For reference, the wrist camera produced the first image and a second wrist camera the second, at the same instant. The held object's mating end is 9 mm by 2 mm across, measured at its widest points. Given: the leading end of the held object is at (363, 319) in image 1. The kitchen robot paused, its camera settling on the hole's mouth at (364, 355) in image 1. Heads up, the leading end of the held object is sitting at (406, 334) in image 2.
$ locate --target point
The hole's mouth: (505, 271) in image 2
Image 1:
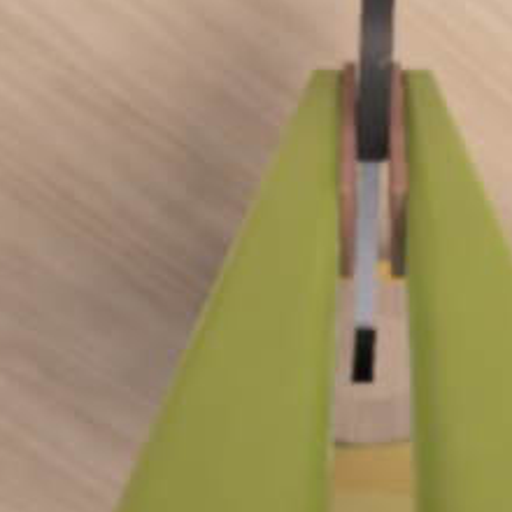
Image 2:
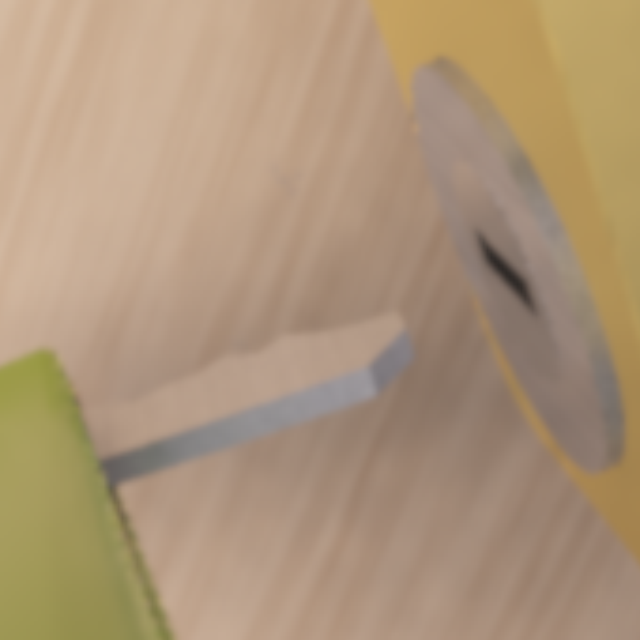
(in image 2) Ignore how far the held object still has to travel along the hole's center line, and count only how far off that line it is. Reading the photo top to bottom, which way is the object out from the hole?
Toward the bottom

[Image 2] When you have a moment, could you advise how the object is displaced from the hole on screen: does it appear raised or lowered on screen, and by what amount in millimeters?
Lowered, 1 mm

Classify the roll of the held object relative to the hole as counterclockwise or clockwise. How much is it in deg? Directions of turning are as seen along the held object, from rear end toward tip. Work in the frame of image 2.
Counterclockwise, 2°

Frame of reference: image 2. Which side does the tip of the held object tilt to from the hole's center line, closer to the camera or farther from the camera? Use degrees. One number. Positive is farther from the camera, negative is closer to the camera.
-4

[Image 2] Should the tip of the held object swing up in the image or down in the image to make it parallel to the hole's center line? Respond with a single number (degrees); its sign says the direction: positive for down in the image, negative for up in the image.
-4
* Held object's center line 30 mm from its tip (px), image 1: (373, 74)
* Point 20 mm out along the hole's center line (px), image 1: (363, 220)
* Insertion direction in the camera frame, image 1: [0.00, 0.87, 0.49]
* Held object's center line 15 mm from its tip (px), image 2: (174, 416)
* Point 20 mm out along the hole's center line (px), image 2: (213, 402)
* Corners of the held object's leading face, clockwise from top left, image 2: (397, 311), (405, 328), (414, 357), (406, 339)
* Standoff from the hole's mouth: 8 mm
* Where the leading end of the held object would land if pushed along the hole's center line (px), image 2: (517, 282)
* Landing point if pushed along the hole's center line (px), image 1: (363, 368)
